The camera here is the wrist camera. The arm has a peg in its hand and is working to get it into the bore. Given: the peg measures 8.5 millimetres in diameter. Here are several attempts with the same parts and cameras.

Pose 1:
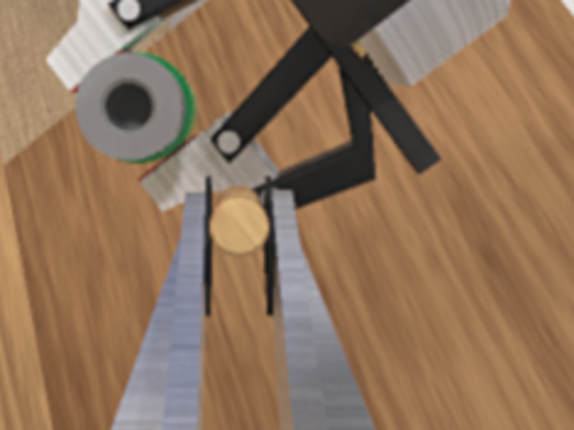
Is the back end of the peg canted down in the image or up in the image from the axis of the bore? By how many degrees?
Up, 1°
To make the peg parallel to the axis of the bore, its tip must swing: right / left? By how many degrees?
0°
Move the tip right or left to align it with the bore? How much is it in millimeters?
Left, 20.9 mm

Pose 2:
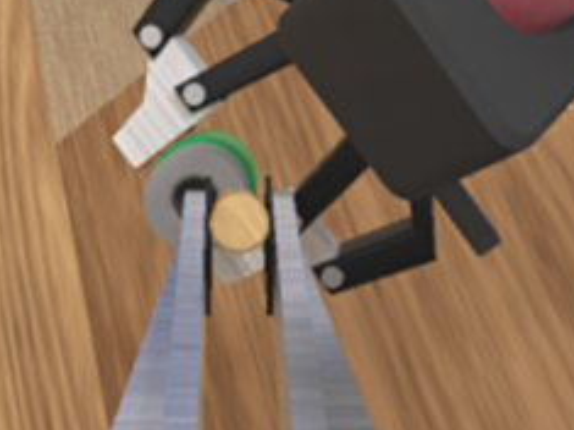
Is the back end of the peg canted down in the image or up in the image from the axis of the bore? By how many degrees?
Up, 5°
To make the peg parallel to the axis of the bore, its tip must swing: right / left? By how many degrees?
Right, 3°
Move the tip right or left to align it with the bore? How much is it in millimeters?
Left, 8.9 mm

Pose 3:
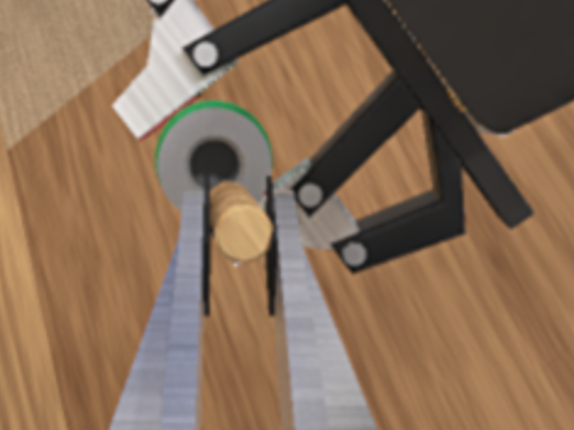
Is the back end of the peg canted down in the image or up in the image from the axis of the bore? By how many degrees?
Down, 2°
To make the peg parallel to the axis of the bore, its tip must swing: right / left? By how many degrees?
Right, 3°
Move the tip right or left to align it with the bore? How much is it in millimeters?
Left, 2.6 mm
